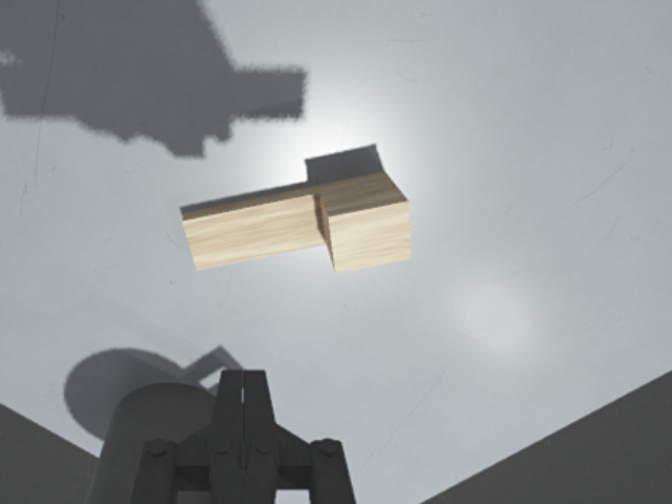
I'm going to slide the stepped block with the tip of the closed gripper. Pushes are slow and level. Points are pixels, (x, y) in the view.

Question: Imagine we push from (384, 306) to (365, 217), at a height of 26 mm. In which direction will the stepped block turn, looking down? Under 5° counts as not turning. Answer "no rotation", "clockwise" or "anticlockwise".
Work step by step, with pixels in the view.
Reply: In the view, it goes mostly up.
The center of mass is at (322, 223). Projected to the push's height, it's at (325, 233).
The push's line passes right of the center of mass.
Pushing up, right of the center of mass, turns it counterclockwise.
Answer: anticlockwise
